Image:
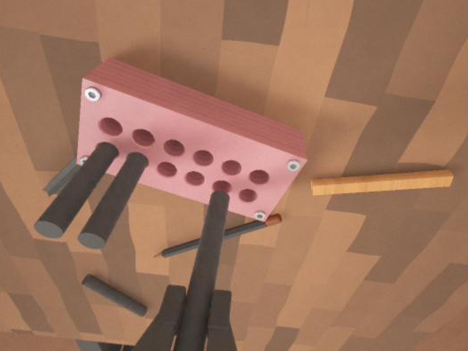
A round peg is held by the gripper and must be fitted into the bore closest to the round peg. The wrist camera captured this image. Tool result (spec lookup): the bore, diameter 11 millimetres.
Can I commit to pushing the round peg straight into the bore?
Yes. It's lined up and straight, so guide it straight in.
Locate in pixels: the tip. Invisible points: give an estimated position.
(220, 197)
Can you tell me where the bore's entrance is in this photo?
(221, 188)
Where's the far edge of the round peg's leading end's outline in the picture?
(219, 203)
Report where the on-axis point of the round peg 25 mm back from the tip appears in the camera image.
(212, 236)
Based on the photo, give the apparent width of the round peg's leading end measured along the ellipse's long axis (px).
19
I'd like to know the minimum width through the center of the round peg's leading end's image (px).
13
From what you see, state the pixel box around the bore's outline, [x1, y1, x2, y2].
[212, 181, 231, 194]
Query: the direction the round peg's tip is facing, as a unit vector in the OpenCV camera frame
[0.07, -0.59, 0.81]
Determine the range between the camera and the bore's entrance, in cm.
16.4 cm
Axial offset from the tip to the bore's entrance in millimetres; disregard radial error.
7.1 mm
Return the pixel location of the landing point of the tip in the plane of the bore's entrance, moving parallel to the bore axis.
(221, 188)
